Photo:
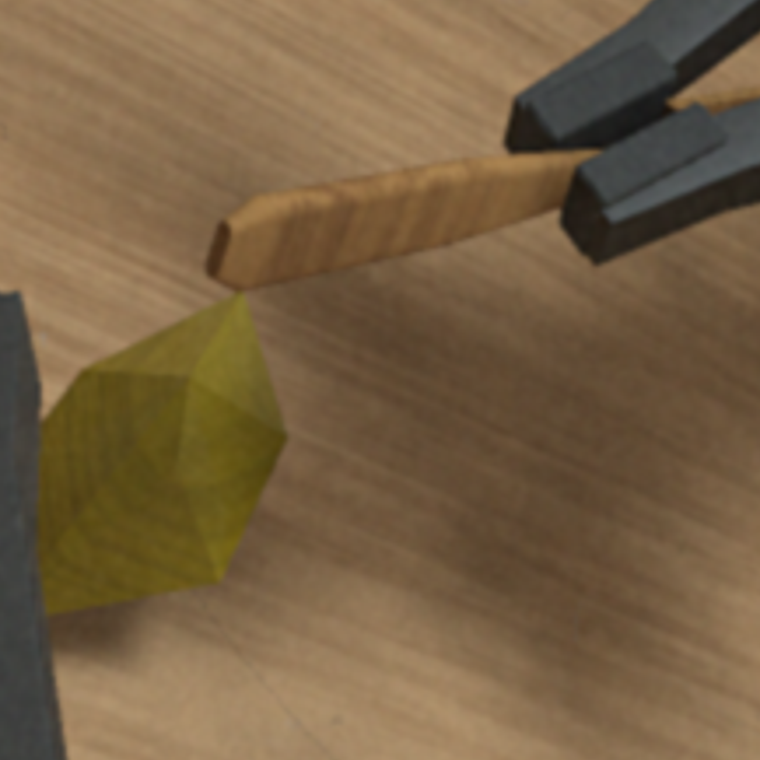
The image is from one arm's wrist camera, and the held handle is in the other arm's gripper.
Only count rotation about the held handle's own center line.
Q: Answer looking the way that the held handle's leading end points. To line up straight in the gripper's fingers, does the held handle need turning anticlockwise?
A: Yes

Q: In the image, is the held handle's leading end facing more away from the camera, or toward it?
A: Toward
